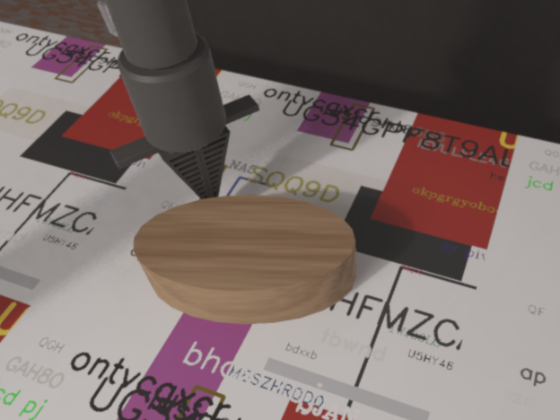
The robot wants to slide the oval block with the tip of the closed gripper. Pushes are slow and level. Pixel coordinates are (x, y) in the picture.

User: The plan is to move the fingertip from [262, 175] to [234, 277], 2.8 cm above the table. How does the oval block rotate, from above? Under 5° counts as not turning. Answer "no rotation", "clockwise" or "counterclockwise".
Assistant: counterclockwise
